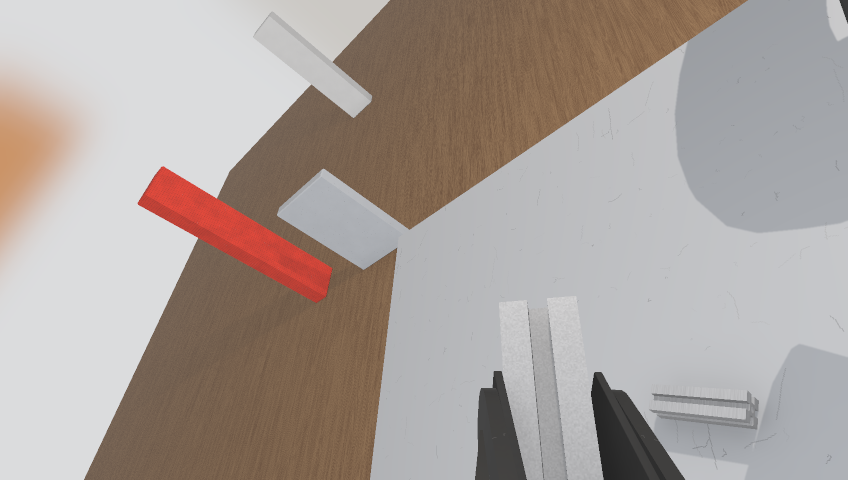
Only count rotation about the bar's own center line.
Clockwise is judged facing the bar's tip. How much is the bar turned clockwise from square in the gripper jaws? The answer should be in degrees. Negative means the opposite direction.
14
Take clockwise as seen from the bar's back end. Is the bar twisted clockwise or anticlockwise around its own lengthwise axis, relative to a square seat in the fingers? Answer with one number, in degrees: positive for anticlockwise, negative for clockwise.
14
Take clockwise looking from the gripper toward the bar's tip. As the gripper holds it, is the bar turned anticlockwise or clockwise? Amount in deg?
anticlockwise, 14°
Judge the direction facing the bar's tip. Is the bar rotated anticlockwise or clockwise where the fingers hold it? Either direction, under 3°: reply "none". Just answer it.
clockwise
